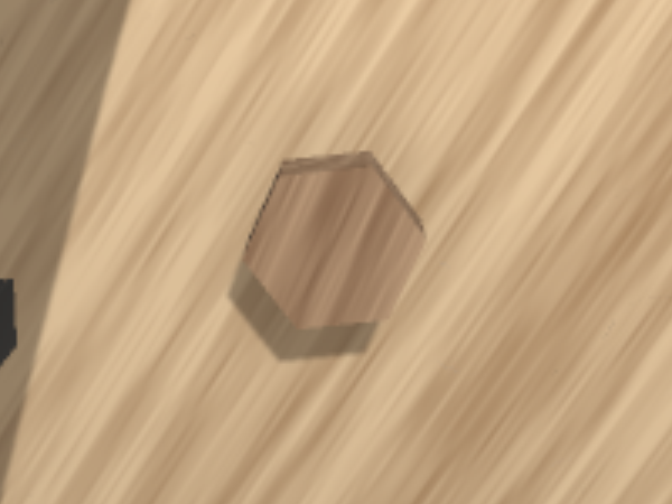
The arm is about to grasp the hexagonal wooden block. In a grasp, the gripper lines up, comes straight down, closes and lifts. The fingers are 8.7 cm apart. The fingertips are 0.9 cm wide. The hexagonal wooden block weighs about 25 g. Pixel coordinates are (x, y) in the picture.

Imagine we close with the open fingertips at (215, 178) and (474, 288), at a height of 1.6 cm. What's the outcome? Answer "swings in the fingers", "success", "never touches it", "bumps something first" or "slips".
success
